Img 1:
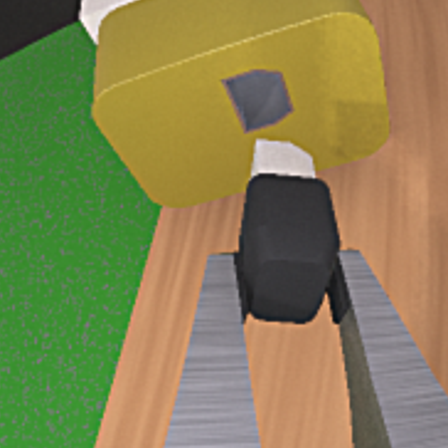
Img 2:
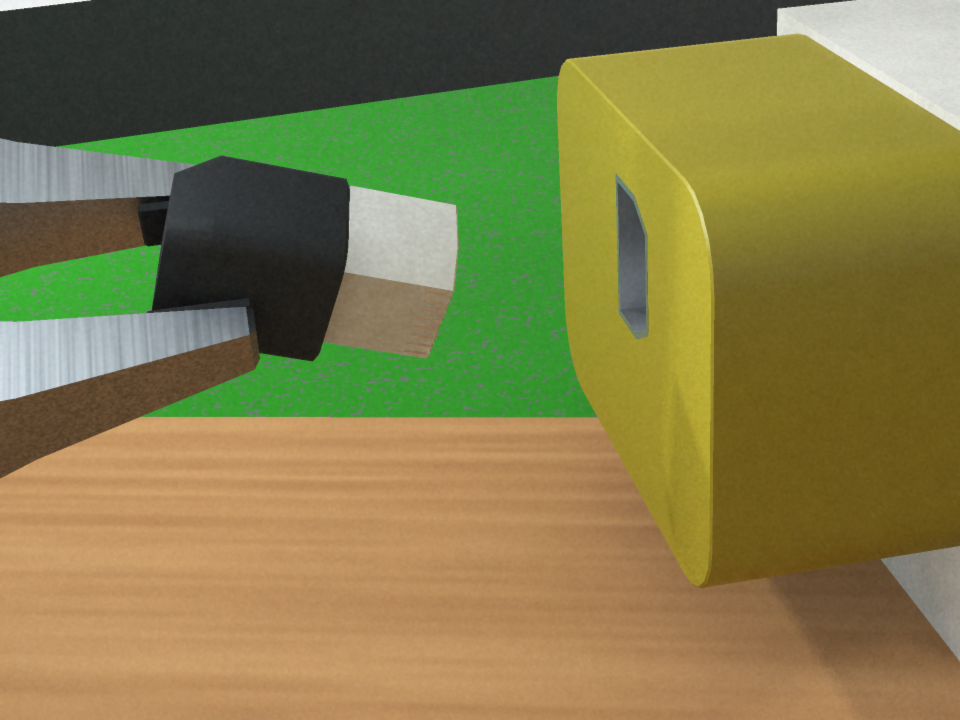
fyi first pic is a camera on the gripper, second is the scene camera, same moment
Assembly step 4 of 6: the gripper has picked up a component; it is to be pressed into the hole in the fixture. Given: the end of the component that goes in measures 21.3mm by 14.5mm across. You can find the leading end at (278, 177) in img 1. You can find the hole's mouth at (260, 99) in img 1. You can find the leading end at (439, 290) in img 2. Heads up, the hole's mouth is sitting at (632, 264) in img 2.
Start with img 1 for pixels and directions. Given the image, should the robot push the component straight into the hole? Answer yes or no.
No. Tilt the component's back end 4° right and 17° to the far side, pivoting on its leading end. Turn it 24° counterclockwise, as seen from its back end. Then guide it straight in.
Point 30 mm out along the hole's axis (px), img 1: (279, 178)
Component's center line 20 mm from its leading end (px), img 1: (283, 227)
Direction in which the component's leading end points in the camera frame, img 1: [0.13, -0.64, 0.76]
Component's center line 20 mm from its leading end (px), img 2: (307, 267)
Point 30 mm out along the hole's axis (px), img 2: (437, 290)
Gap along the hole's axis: 29.6 mm
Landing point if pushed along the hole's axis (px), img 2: (632, 264)
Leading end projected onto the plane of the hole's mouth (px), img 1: (260, 100)
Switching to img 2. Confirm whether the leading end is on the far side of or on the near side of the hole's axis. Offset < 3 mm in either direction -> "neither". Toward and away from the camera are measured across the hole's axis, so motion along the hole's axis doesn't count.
neither
